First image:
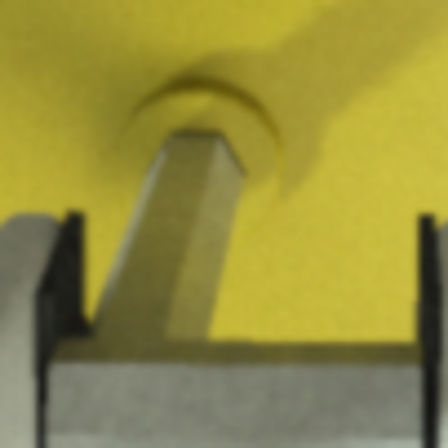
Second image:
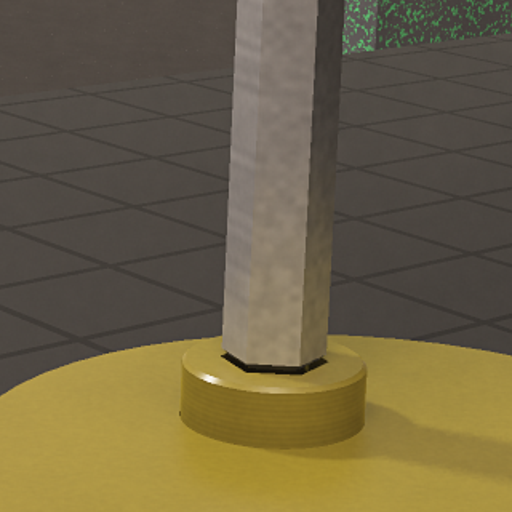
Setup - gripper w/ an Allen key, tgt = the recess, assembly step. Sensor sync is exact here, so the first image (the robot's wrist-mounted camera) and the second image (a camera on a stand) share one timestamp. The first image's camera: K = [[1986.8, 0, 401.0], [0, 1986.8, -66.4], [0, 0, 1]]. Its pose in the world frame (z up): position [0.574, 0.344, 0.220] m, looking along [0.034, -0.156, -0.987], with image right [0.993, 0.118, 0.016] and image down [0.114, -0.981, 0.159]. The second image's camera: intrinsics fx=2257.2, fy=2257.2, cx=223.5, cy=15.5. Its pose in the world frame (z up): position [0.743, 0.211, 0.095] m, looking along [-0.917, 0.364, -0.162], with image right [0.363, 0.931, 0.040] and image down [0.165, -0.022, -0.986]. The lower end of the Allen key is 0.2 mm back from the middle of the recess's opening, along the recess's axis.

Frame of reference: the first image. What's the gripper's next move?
It's lined up and straight, so slide it straight in.
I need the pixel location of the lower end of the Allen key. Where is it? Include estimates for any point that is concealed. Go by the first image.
[195, 174]
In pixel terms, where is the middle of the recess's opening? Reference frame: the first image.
[196, 173]
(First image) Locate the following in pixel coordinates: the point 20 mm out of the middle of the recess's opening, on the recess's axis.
[177, 237]
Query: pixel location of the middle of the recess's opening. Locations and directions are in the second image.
[274, 358]
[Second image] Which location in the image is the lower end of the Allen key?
[273, 357]
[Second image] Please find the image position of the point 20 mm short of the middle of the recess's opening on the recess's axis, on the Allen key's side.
[284, 140]
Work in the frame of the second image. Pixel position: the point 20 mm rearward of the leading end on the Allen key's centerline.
[284, 138]
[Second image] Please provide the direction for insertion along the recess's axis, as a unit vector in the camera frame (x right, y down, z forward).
[-0.04, 0.99, 0.16]
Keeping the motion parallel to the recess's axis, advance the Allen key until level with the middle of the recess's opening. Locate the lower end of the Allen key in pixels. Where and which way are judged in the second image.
[273, 358]
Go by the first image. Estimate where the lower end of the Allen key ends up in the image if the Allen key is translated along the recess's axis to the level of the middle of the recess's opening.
[195, 174]
